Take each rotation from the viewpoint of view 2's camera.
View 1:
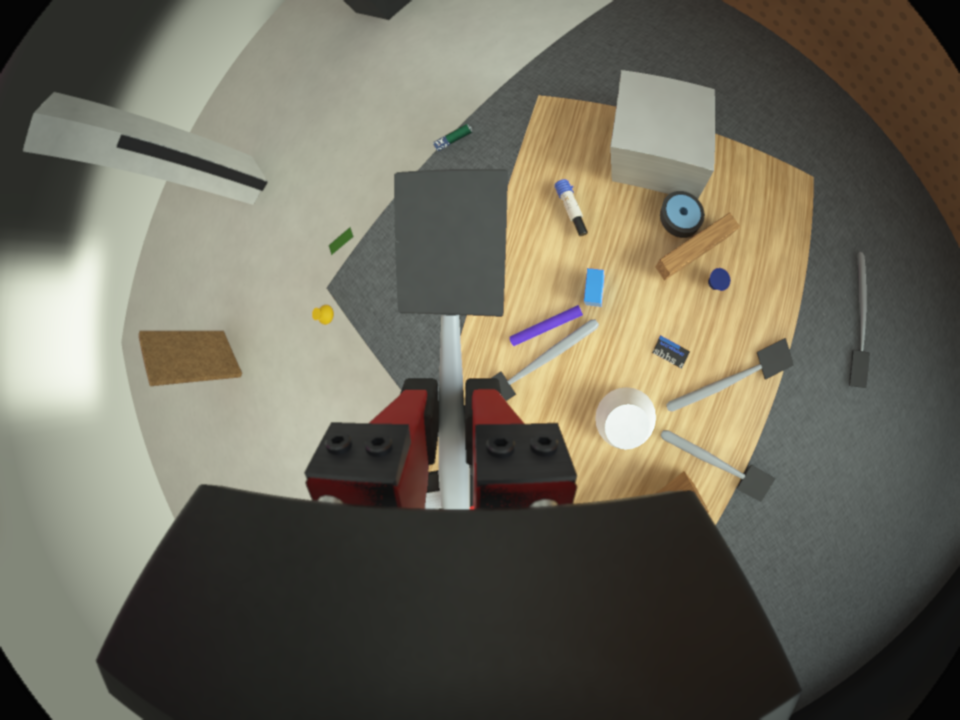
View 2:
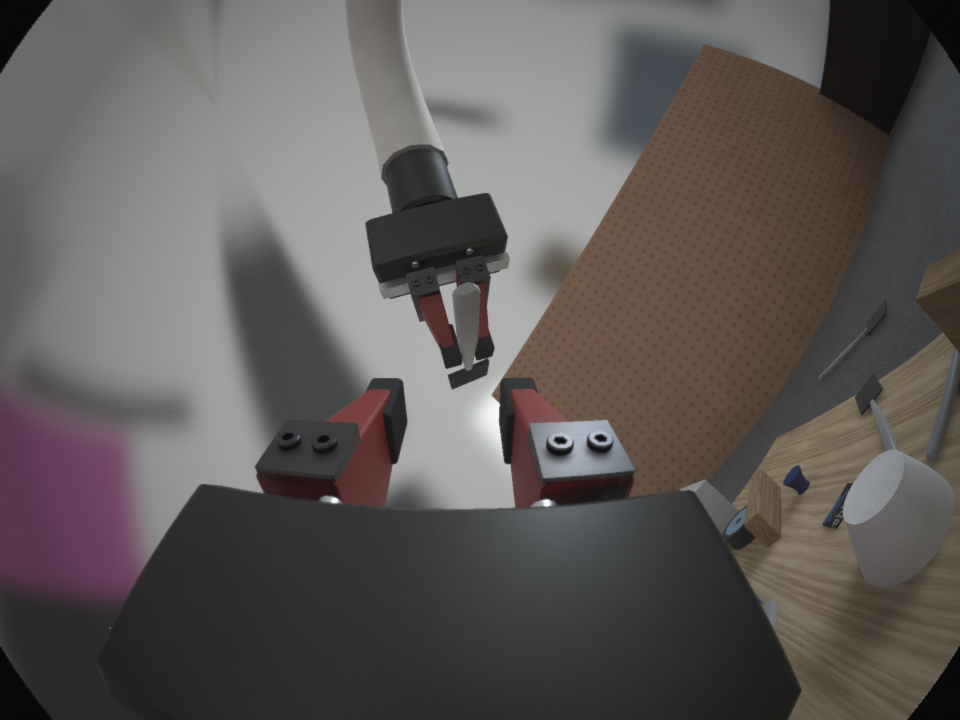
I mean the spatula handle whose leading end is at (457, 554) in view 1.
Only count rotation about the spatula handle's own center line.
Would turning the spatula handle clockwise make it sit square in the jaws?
yes
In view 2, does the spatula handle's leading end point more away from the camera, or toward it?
toward
